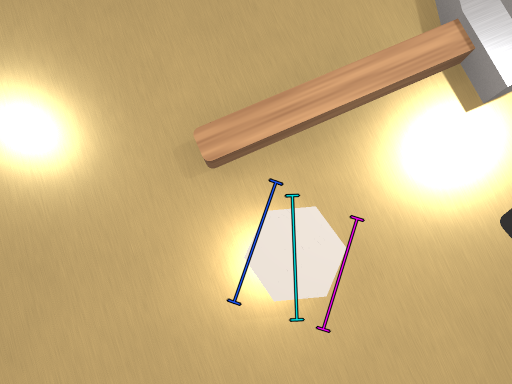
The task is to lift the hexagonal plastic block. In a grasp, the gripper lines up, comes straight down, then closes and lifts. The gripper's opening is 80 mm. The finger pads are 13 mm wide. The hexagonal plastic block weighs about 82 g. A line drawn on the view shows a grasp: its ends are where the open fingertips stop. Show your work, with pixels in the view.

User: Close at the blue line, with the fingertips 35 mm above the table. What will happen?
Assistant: Open fingertips: (234, 302) and (275, 182)
Way in: clear.
Between the pads: nothing. They close 3 mm short of it.
Answer: The fingers miss it, and close on air.
